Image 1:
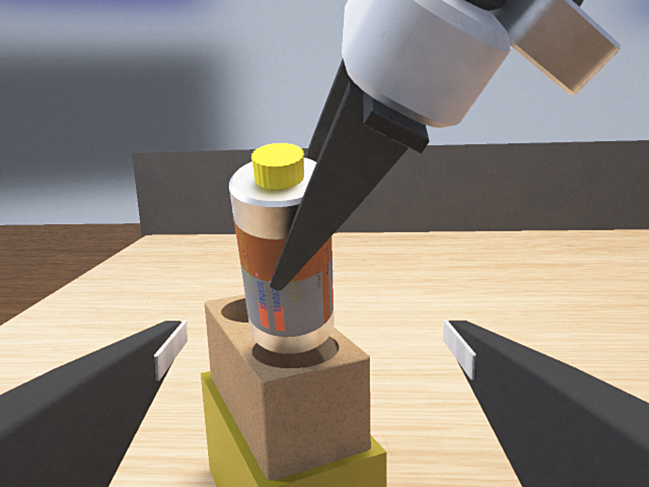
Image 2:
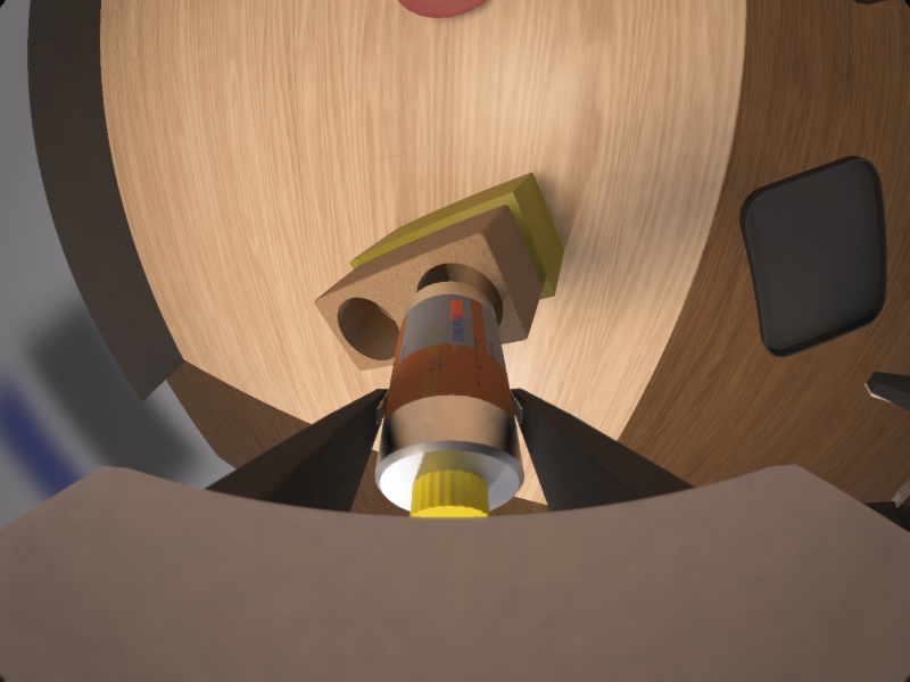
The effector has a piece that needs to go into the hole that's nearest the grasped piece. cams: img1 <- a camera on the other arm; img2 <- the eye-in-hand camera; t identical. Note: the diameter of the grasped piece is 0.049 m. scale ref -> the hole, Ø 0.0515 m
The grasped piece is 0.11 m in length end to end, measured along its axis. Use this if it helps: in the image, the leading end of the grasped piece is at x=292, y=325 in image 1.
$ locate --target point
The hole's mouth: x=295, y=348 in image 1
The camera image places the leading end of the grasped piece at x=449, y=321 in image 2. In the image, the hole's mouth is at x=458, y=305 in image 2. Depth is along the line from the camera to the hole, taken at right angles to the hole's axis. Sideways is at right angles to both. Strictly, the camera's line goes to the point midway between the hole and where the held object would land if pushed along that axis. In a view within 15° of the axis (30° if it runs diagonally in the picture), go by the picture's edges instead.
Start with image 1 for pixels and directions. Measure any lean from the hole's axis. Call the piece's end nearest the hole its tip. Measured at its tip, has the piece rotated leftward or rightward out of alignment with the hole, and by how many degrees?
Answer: Rightward, 2°

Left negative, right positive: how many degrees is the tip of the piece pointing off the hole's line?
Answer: 2°

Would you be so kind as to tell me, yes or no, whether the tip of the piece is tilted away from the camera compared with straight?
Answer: Yes

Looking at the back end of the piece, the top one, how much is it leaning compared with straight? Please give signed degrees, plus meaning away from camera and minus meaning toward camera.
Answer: -21°
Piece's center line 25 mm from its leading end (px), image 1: x=289, y=292
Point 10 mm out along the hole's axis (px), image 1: x=294, y=332
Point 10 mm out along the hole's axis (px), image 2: x=451, y=314
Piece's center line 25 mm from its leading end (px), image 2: x=449, y=350
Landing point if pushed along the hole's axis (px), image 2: x=458, y=307
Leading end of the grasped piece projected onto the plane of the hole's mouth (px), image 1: x=293, y=348
